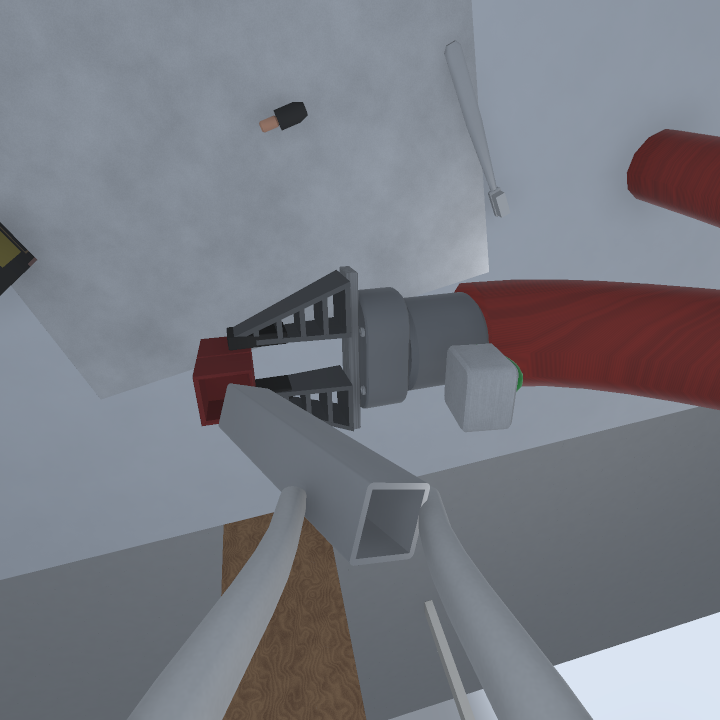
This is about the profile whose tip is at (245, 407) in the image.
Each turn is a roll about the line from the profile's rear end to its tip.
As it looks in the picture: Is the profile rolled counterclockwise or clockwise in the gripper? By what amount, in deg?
Clockwise, 16°
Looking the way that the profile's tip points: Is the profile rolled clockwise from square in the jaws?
Yes
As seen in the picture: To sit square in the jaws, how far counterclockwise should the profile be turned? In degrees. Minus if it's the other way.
16
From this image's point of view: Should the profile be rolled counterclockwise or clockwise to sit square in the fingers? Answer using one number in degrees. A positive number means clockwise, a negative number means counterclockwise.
-16
